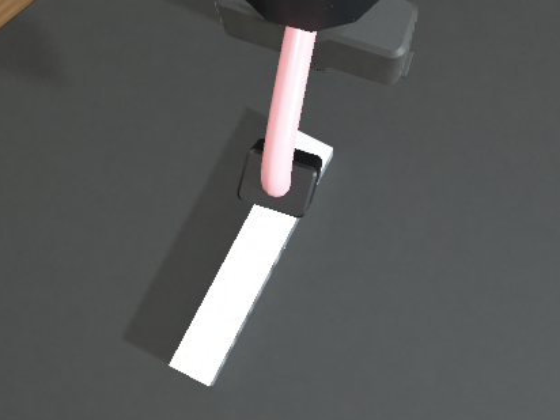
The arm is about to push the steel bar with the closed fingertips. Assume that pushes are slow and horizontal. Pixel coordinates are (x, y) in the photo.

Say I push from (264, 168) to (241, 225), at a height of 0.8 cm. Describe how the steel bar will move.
It slides along with almost no turn.
